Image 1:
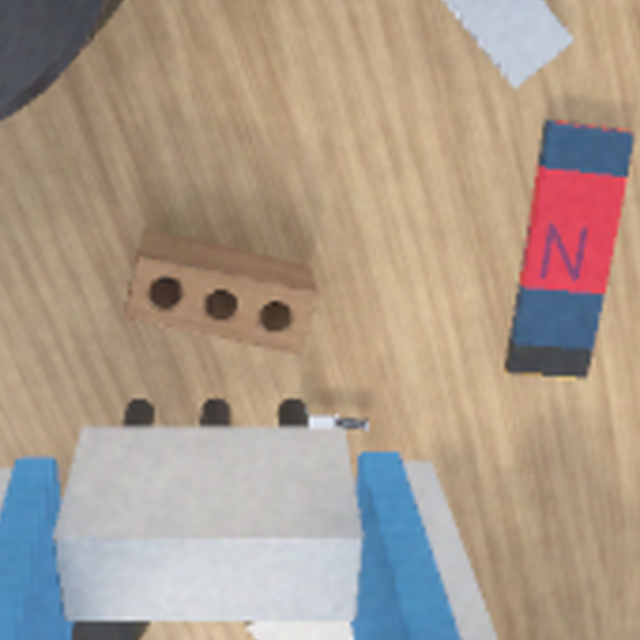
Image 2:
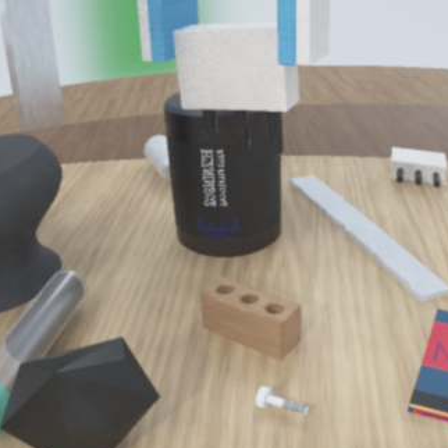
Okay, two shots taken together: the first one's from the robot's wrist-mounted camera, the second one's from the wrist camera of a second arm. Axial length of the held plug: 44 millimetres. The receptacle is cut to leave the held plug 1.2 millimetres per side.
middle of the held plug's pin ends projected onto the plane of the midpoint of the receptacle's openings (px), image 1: [211, 282]
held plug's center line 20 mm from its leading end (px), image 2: [239, 94]
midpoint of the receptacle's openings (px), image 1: [221, 305]
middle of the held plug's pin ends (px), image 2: [243, 149]
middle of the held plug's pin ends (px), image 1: [216, 411]
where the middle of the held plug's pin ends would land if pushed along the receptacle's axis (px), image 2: [249, 289]
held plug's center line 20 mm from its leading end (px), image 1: [212, 479]
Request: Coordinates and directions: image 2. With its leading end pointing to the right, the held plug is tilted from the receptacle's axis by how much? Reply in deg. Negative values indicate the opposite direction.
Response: 2
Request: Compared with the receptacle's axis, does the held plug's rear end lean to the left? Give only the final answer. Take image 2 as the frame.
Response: yes
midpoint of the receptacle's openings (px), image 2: [249, 297]
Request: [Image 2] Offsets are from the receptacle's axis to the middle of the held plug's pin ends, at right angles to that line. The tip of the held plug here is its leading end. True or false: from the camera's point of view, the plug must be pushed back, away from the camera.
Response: False
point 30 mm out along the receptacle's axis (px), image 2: [246, 229]
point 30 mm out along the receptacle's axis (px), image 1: [224, 365]
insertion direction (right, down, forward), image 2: [0.01, 0.78, 0.63]
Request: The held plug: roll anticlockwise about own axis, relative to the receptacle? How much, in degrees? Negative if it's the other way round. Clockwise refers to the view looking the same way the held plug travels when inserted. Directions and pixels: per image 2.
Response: 14
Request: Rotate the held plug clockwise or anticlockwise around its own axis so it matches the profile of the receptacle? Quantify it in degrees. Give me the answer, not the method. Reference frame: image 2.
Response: 14° clockwise
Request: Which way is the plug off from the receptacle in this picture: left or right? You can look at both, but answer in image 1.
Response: left
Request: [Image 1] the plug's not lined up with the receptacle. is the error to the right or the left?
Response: to the left
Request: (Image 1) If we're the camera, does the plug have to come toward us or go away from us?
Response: away from us
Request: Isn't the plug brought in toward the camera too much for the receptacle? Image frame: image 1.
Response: Yes
